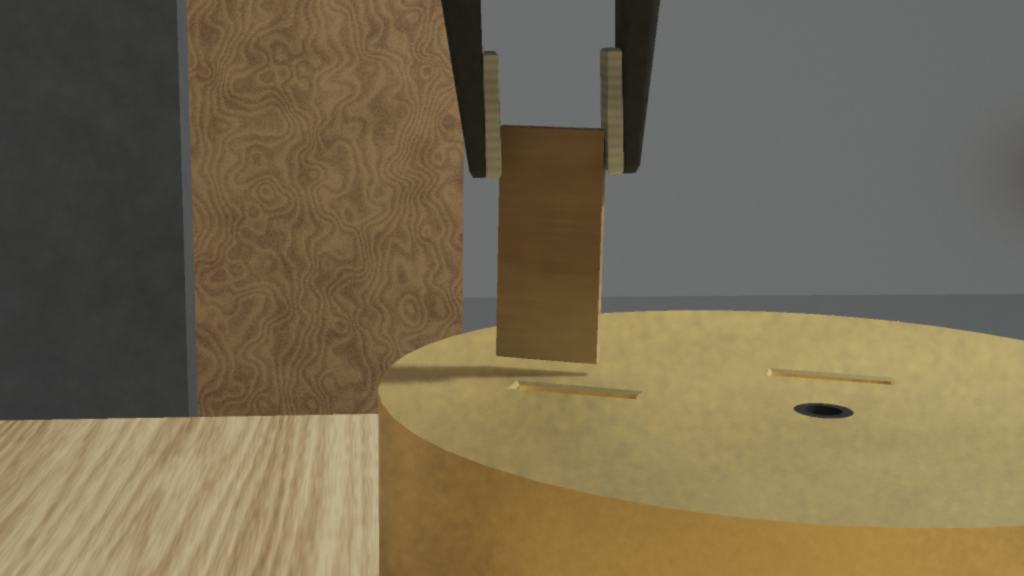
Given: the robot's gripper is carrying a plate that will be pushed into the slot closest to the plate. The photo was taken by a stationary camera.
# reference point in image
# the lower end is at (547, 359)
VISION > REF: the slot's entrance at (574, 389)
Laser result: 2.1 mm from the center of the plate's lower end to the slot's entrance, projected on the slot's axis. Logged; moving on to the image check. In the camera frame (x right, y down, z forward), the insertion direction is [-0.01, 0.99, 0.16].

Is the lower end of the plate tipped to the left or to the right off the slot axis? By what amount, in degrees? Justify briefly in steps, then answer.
Lower end at (547, 359)
30 mm back along its center line: (551, 182)
If it were straight, that would be at (550, 182)
The difference has a component of 1.4 px to the right
At about 6.05 px/mm, that's 1.4 / 6.05 = 0.2 mm
Its rear end leans asin(0.2 / 30) = 0° that way
So: 0 degrees
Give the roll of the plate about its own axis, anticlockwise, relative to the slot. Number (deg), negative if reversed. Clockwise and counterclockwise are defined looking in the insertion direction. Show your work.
Across its lower end, its midline runs from (497, 354) to (597, 363)
Matched to the slot, that would run from (498, 354) to (597, 363)
So it's rolled about 2° anticlockwise
So: +2
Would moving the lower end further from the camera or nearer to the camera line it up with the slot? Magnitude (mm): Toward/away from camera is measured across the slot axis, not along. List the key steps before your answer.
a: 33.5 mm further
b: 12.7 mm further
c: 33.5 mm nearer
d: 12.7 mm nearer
Lower end at (547, 359), slot at (574, 389)
Gap along the axis ≈ 2.1 mm
Pushed straight in, it lands at (546, 370)
Its miss has a component of 18.1 px further from the camera
Scale that way ≈ 1.43 px/mm
Offset = 18.1 / 1.43 = 12.7 mm
So: d
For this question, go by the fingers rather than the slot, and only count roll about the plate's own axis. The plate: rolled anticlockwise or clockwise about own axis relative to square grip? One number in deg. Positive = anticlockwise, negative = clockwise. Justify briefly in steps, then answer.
Across its lower end, its midline runs from (497, 354) to (597, 363)
Square in the fingers, that would run from (495, 358) to (598, 359)
So it's rolled about 16° clockwise
So: -16
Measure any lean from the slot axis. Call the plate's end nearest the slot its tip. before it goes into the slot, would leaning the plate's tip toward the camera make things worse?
no
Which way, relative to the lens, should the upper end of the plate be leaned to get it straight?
Away from the lens
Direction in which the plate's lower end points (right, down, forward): [-0.02, 0.98, 0.20]
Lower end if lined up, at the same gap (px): (575, 377)
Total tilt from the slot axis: 2 degrees
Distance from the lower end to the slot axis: 13.5 mm
